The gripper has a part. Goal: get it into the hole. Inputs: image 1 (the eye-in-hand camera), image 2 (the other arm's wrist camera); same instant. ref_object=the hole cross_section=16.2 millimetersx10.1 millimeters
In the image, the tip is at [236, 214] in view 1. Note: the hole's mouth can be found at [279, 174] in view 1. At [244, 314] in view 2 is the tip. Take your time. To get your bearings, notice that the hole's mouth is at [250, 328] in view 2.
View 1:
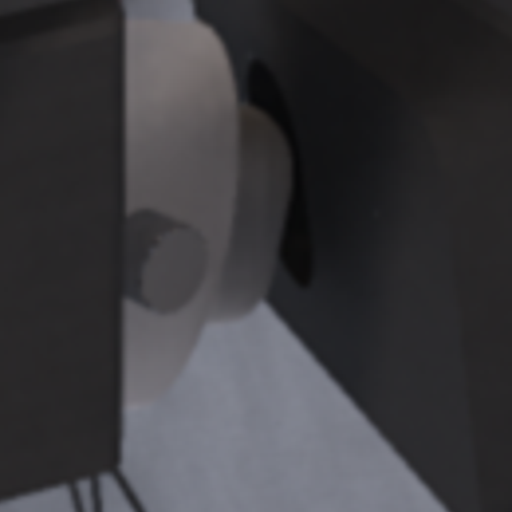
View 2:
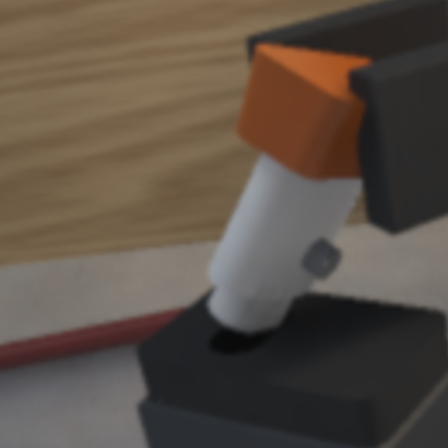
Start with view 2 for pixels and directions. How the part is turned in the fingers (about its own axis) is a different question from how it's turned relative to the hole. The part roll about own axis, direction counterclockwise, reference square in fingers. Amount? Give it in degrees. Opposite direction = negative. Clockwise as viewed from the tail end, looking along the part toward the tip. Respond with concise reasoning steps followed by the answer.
Across its tip, its midline runs from [225, 300] to [264, 329]
Square in the fingers, that would run from [235, 300] to [254, 328]
So it's rolled about 31° counterclockwise
Answer: 31
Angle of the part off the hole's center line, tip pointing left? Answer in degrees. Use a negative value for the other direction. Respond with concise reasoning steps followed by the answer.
Tip at [244, 314]
30 mm back along its center line: [326, 145]
If it were straight, that would be at [208, 134]
The difference has a component of 114.9 px right
At about 6.78 px/mm, that's 114.9 / 6.78 = 16.9 mm
Its tail end leans asin(16.9 / 30) = 34° that way, so its tip points left
Answer: 34
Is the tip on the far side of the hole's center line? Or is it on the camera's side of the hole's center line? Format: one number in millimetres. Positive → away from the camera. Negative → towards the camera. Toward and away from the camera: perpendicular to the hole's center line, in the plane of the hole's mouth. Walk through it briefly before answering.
View 2: tip at [244, 314], hole at [250, 328]
View 1: tip at [236, 214], hole at [279, 174]
Let g be the gap along the axis, d the offset away from view 2's camera, and s the offset to the right in view 2
s ≈ -0.5 mm
In view 2 it looks 2.4 mm out along the axis: 0.89 g + 0.46 d = 2.4
In view 1 it looks 1.8 mm across the axis (down is positive): -0.96 d - 0.28 s = 1.8
Solving: g = 3.6 mm, d = -1.7 mm
Answer: -1.7
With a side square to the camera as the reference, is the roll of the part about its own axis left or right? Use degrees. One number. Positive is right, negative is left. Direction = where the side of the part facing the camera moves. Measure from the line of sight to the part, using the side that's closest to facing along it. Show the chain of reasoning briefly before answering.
Across its tip, its midline runs from [225, 300] to [264, 329]
Square to the camera, that would run from [220, 302] to [268, 326]
So it's rolled about 26° left
Answer: -26
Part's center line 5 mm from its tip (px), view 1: [183, 217]
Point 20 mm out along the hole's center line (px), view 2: [227, 214]
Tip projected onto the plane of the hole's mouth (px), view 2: [248, 334]
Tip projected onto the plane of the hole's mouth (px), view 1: [286, 201]
